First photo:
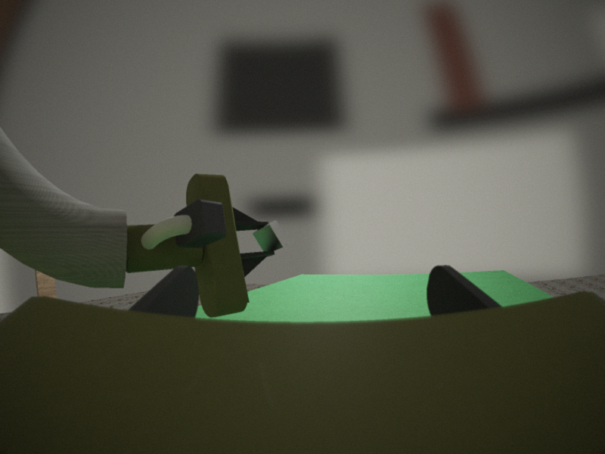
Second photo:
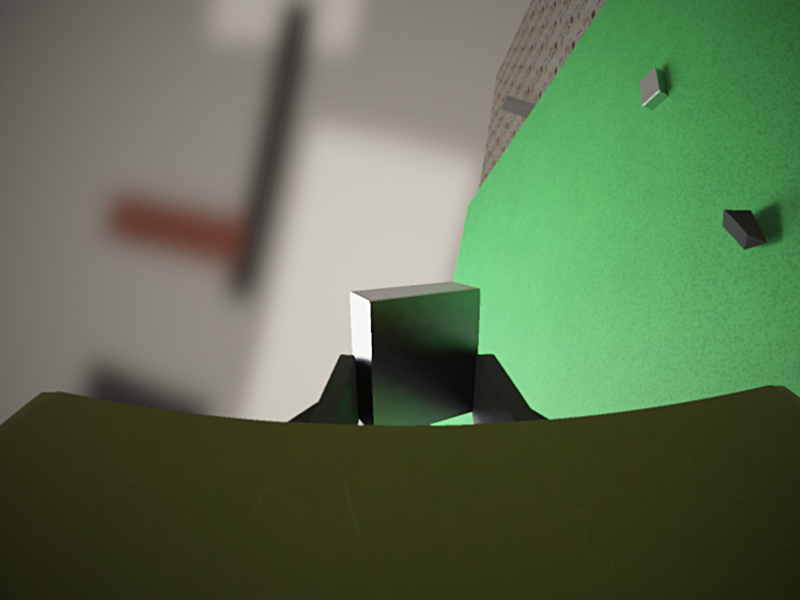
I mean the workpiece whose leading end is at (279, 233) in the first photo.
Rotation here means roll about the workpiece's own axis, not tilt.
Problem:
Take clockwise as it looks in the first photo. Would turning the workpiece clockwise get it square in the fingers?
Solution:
Yes
